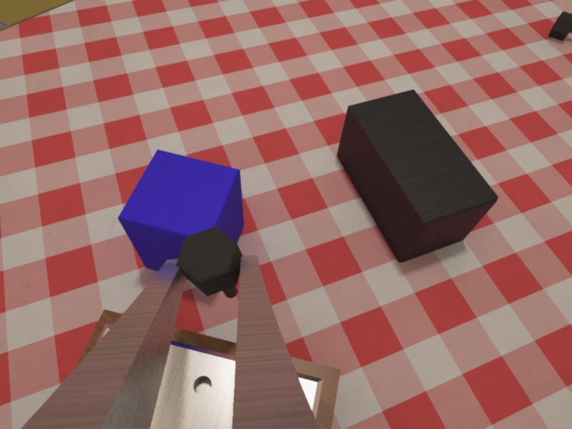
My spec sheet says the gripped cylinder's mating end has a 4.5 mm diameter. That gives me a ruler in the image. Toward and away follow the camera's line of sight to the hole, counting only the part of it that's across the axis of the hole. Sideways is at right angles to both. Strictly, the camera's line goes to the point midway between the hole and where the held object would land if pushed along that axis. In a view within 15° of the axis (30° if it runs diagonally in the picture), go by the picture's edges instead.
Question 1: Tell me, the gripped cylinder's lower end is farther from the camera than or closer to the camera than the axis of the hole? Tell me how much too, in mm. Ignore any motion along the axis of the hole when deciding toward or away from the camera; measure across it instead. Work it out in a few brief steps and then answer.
Bottom at (231, 292), hole at (202, 385)
Gap along the axis ≈ 11.3 mm
Pushed straight in, it lands at (233, 303)
Its miss has a component of 64.3 px farther from the camera
Scale that way ≈ 2.83 px/mm
Offset = 64.3 / 2.83 = 22.7 mm
Final answer: 22.7 mm farther
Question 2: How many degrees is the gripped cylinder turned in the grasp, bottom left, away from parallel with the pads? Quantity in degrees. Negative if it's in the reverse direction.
-10
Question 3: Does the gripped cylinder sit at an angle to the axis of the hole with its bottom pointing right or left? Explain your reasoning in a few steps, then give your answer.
Bottom at (231, 292)
30 mm back along its center line: (206, 253)
If it were straight, that would be at (224, 252)
The difference has a component of 17.1 px left
At about 3.6 px/mm, that's 17.1 / 3.6 = 4.8 mm
Its rear end leans asin(4.8 / 30) = 9° that way, so its bottom points right
Final answer: right
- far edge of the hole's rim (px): (199, 376)
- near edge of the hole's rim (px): (205, 394)
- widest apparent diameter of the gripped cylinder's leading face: 13 px
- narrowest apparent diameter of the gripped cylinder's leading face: 12 px
